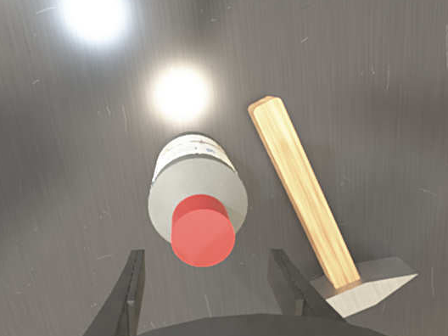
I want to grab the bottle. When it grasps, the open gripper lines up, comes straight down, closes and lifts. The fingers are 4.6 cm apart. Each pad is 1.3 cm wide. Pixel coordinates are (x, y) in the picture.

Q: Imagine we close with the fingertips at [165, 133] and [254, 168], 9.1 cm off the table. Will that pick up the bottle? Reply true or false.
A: false
